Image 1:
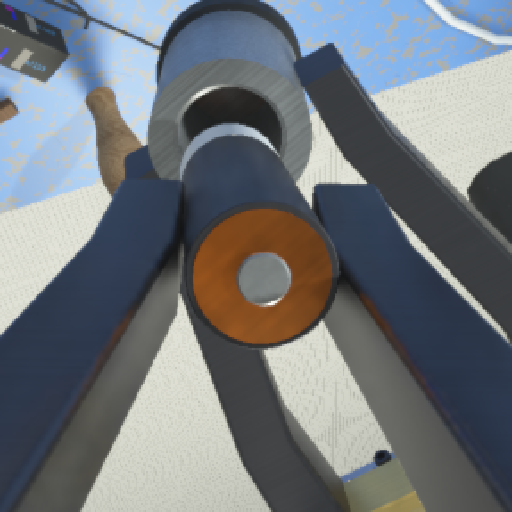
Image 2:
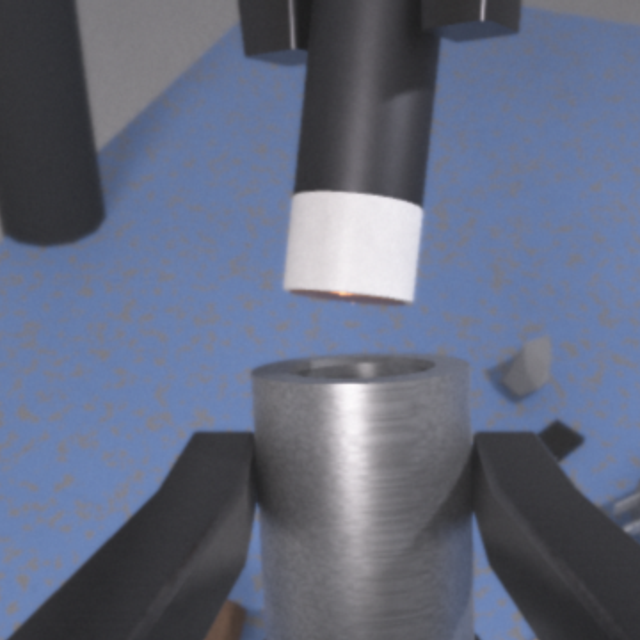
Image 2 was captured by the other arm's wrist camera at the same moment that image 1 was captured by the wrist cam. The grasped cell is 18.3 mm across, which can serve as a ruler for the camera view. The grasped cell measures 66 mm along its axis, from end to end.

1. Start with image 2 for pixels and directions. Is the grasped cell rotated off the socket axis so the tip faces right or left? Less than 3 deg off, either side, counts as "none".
left
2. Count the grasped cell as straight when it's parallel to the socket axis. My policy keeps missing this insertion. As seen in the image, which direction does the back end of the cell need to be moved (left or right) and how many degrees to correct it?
Left, 8 degrees
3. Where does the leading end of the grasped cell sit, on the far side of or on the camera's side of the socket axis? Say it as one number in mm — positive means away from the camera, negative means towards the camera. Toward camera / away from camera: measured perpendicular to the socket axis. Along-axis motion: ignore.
-2.7
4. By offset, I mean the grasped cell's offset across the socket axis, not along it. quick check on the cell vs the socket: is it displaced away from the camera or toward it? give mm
toward the camera, 2.7 mm
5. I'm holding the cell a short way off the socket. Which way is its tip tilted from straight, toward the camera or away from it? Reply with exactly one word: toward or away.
toward
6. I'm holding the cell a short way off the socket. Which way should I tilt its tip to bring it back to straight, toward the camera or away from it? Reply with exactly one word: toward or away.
away
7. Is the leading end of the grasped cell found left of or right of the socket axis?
left
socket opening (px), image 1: (230, 138)
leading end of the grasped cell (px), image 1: (230, 172)
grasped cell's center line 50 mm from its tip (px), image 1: (252, 243)
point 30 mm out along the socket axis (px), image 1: (229, 200)
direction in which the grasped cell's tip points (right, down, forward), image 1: [-0.05, -0.17, 0.98]
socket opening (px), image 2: (360, 366)
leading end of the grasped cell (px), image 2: (347, 298)
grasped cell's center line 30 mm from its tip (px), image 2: (370, 83)
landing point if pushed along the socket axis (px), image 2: (350, 369)
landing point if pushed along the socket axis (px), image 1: (230, 153)
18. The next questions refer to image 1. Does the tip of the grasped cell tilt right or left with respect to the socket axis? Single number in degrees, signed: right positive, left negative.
-3
